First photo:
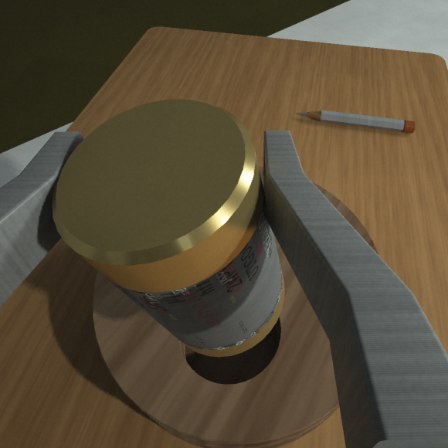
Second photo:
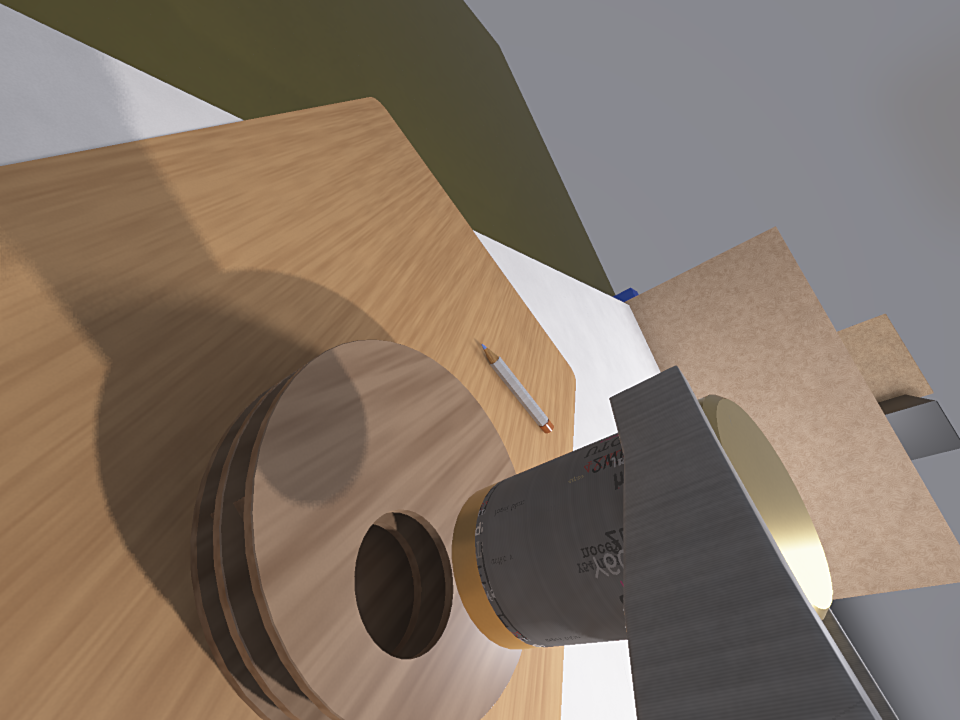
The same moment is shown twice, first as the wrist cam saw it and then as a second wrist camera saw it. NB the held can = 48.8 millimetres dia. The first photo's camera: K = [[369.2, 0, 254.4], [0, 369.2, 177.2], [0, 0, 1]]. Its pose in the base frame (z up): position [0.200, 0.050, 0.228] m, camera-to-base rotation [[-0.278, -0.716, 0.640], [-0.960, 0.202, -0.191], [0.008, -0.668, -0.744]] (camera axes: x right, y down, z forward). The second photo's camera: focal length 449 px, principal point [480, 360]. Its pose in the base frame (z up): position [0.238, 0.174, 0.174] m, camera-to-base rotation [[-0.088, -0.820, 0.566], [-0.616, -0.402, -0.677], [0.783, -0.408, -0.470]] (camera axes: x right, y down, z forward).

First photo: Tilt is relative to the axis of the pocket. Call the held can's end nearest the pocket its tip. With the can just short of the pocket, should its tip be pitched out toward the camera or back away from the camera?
Out toward the camera
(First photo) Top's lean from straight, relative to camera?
3° toward the camera.
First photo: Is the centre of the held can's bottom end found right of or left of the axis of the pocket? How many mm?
0 mm
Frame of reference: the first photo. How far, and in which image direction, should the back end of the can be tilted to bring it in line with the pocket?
9° to the right
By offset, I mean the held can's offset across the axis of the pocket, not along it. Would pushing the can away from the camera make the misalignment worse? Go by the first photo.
No
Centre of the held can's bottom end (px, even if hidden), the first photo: [225, 293]
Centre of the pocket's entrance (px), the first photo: [230, 327]
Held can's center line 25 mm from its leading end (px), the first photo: [210, 268]
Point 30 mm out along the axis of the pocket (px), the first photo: [227, 302]
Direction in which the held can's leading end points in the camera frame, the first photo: [0.15, 0.61, 0.78]
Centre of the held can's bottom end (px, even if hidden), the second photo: [505, 562]
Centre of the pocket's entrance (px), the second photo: [408, 578]
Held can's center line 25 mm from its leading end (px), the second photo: [564, 546]
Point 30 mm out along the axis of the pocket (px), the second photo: [469, 563]
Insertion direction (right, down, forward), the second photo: [-0.78, 0.41, 0.47]
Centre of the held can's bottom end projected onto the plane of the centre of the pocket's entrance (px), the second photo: [407, 585]
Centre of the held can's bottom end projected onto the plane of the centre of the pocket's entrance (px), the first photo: [230, 332]
